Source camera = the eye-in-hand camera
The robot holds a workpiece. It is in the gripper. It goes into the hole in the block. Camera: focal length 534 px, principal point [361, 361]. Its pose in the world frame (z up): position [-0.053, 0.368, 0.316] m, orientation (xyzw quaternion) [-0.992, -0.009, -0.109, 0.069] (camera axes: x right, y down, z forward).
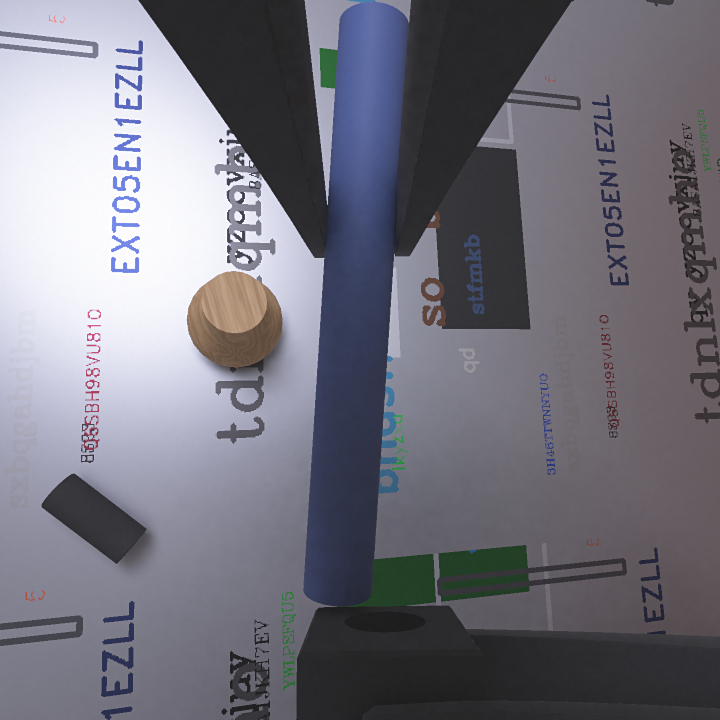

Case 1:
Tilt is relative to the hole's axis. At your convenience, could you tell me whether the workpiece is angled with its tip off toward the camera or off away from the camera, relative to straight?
Away

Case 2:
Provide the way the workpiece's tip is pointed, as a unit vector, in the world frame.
[-0.03, -0.99, -0.16]

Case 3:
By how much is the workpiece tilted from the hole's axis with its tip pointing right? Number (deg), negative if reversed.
-4

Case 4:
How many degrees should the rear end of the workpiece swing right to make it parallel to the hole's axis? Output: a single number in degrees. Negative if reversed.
-4

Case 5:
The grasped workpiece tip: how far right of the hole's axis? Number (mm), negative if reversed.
-9

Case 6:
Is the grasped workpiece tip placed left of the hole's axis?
yes

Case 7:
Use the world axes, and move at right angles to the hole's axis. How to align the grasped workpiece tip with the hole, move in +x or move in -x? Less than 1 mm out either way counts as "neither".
+x

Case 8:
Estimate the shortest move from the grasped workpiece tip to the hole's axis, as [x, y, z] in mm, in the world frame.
[6.1, 1.2, 13.8]

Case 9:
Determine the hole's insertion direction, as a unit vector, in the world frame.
[0.00, -1.00, 0.09]

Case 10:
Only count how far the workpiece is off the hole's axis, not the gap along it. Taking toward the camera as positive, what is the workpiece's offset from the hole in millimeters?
-12 mm
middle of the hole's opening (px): [385, 621]
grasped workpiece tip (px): [337, 590]
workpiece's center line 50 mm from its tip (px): [353, 343]
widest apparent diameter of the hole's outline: 81 px
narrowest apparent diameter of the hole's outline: 21 px
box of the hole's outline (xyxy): [344, 611, 425, 632]
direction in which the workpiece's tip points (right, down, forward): [-0.06, 1.00, 0.01]
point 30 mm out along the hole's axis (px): [381, 451]
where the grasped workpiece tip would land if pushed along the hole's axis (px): [337, 606]
